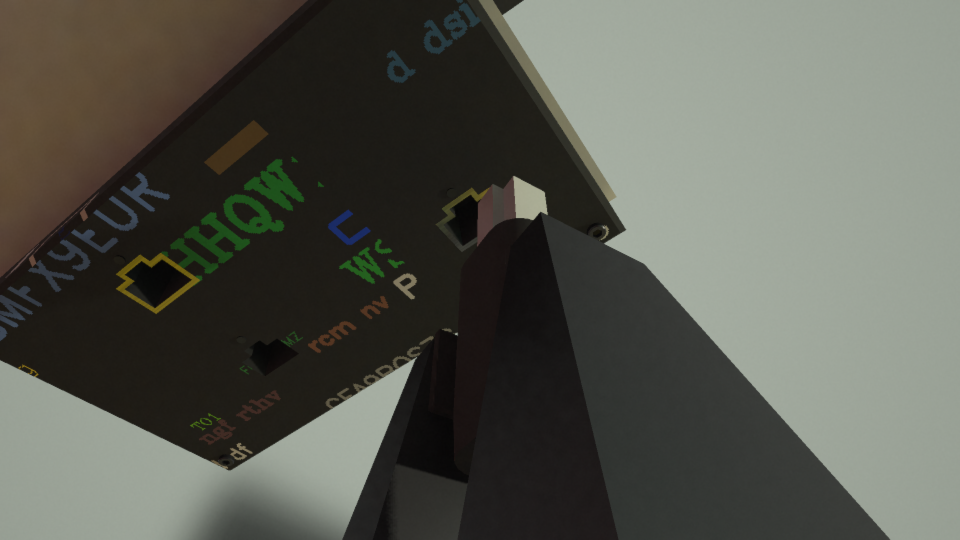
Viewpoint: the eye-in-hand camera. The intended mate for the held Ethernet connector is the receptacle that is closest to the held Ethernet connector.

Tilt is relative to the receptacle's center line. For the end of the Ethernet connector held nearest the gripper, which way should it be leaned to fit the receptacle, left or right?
right
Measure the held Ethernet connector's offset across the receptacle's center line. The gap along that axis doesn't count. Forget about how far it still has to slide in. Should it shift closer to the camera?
No
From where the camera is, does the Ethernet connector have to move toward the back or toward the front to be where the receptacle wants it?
back
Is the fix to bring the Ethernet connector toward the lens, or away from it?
Away from the lens, 9 mm.
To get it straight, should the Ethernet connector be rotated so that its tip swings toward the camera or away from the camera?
Away from the camera
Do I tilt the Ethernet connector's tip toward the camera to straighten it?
No.
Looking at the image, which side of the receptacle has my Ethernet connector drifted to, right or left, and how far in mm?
Right, 7 mm
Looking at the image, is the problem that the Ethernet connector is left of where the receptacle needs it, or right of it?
It's right of it.
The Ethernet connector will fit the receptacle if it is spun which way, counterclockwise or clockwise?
clockwise
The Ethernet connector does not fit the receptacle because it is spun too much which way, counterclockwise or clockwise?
counterclockwise
